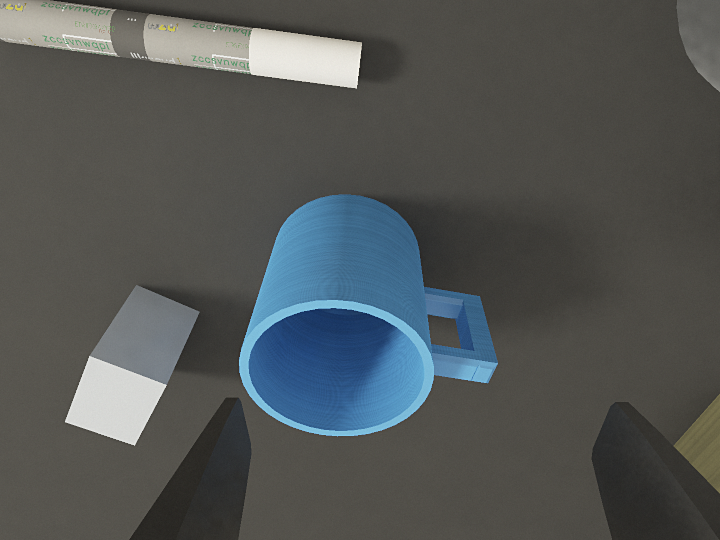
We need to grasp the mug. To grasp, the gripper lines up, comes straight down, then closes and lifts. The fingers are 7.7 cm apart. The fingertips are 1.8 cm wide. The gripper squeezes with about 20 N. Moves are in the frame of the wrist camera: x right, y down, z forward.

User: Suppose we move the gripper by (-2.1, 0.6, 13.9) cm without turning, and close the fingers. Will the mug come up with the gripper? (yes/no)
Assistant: yes

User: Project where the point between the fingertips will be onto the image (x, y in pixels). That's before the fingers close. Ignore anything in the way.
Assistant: (345, 349)

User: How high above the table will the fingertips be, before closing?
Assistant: 2.7 cm
